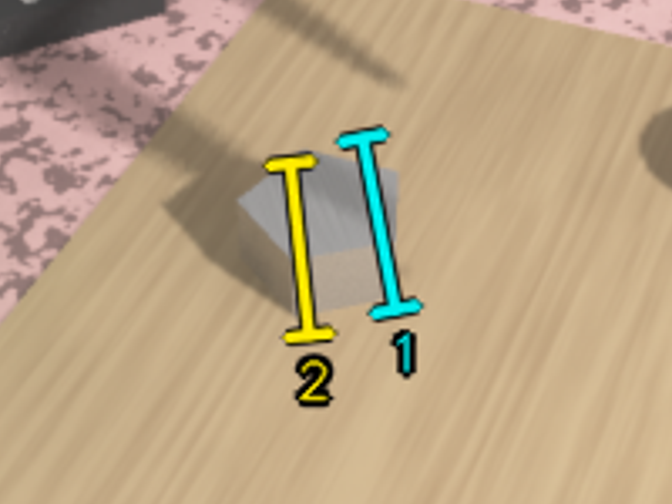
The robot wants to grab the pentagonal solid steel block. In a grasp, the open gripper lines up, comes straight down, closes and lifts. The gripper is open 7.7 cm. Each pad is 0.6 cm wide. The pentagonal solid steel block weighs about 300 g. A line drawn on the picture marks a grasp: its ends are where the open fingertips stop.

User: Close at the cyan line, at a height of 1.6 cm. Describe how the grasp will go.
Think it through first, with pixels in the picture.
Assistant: Open fingertips: (362, 138) and (395, 309)
Way in: clear.
The fingers overlap it by 0.7 cm from their tips.
Width at the pads: 3.7 cm
Once gripped, the pads press on it about 20° from head-on.
Weight: about 300 g
Center of mass: (325, 231), 1.6 cm horizontally from the middle of where it's gripped
The pads can hold that.
Answer: It's held firmly, and lifts cleanly.
